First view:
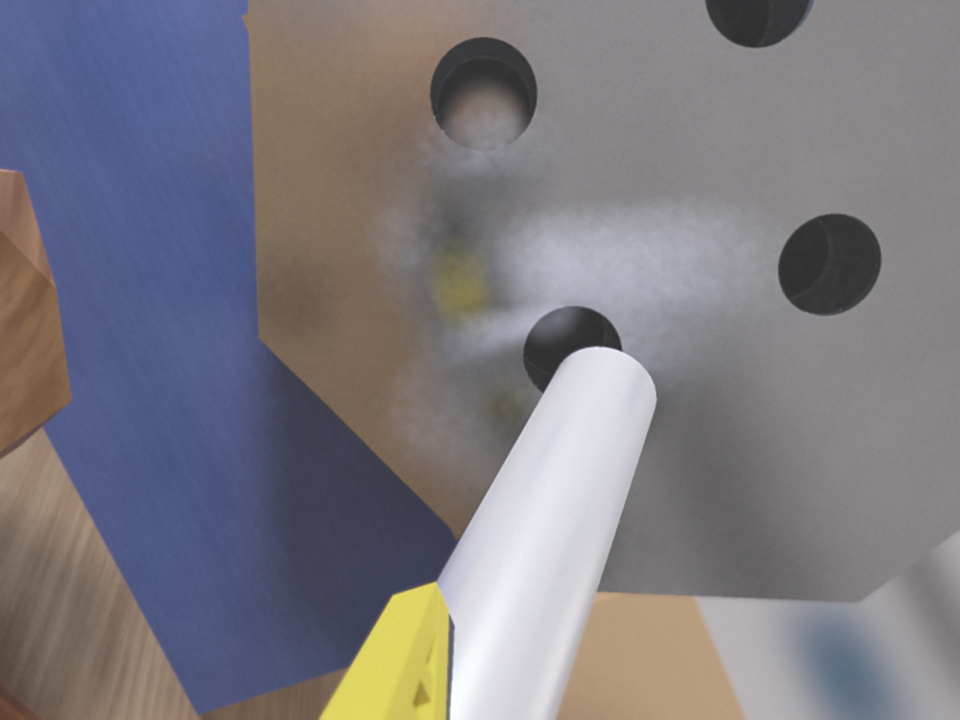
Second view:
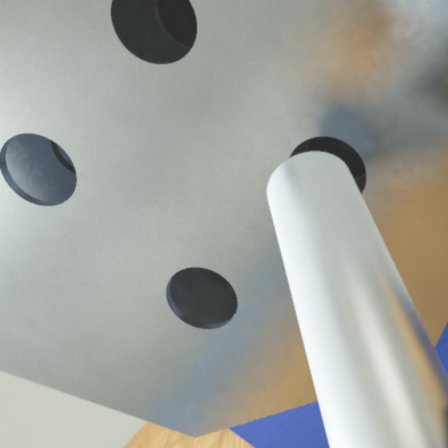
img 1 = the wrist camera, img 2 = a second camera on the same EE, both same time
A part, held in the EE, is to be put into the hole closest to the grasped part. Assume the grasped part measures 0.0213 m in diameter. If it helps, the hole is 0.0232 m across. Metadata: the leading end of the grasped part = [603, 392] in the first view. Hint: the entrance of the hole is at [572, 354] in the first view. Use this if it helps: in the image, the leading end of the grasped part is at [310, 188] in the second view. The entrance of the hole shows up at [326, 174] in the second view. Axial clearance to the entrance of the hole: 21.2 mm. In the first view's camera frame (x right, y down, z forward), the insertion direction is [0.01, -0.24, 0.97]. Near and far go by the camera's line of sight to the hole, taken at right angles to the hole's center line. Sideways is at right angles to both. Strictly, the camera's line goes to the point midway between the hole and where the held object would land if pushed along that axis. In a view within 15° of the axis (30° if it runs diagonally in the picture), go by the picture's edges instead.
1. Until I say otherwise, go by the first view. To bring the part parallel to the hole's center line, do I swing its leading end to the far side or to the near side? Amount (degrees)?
Far side, 4°
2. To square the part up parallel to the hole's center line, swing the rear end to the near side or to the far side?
Near side
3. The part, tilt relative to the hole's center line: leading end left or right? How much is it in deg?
Right, 27°
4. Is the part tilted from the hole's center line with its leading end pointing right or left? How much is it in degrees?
Right, 27°
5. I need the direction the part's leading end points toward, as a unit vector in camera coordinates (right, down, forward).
[0.37, -0.48, 0.80]
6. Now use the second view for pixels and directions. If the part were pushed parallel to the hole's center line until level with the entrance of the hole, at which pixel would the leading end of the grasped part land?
[328, 159]
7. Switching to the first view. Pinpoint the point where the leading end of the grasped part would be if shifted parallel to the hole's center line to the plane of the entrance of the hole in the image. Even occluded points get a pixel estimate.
[589, 366]
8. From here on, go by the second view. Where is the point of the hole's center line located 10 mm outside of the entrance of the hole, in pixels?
[318, 188]
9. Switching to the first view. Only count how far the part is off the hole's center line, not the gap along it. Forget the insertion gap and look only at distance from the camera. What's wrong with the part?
Too far from the camera.
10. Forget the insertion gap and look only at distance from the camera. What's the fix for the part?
Move it toward the camera.
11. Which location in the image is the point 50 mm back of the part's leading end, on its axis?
[527, 566]
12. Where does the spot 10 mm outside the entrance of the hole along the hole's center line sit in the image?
[578, 365]
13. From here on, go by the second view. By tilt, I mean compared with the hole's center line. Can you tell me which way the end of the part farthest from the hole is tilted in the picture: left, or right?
Right
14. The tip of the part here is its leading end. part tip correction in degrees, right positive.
27
